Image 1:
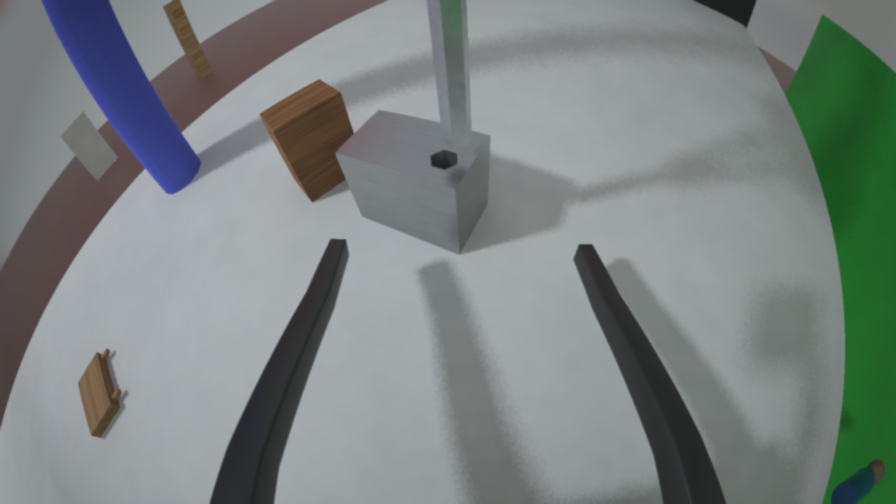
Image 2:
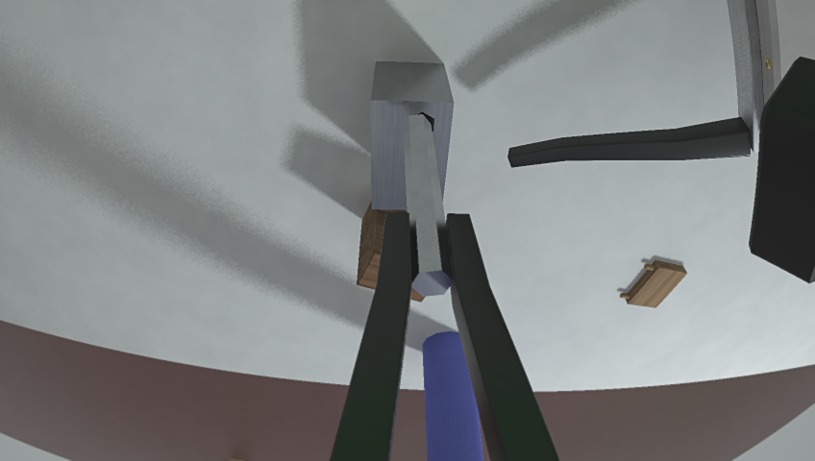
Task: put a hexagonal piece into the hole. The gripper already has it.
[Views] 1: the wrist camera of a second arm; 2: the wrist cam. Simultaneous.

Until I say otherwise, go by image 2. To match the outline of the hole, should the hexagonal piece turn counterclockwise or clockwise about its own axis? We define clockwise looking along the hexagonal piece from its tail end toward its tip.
counterclockwise
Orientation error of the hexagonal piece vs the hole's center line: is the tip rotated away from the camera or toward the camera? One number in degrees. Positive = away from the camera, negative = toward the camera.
0
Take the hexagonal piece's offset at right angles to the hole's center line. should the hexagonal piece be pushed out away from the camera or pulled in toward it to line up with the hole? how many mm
pushed out away from the camera, 6 mm
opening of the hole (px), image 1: (444,159)
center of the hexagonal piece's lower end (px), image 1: (457,139)
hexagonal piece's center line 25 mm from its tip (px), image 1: (453,85)
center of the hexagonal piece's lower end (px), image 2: (417,125)
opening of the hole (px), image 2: (421,124)
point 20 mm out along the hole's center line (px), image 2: (423,147)
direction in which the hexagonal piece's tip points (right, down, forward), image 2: [-0.03, -0.68, 0.74]
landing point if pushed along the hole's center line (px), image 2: (416,114)
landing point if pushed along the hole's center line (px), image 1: (458,158)
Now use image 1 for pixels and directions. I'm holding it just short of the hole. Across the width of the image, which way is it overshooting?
To the right.
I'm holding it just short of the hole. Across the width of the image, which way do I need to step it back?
To the left.
